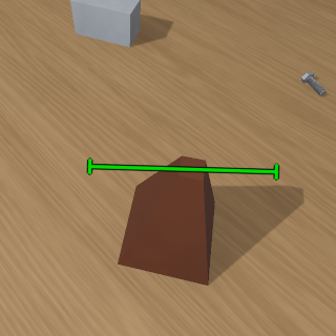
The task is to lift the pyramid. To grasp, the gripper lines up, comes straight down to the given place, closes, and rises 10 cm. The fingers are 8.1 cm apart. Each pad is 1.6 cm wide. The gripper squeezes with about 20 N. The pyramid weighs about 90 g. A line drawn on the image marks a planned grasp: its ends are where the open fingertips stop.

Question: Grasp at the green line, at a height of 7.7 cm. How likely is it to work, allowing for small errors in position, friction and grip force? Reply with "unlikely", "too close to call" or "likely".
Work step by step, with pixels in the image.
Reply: Open fingertips: [89, 166] and [276, 171]
Way in: clear.
The fingers overlap it by 0.3 cm from their tips.
Width at the pads: 1.3 cm
Once gripped, the pads press on it about 15° from head-on.
Weight: about 90 g
Center of mass: [174, 217], 0.0 cm horizontally from the middle of where it's gripped
The pads can hold that.
Answer: likely
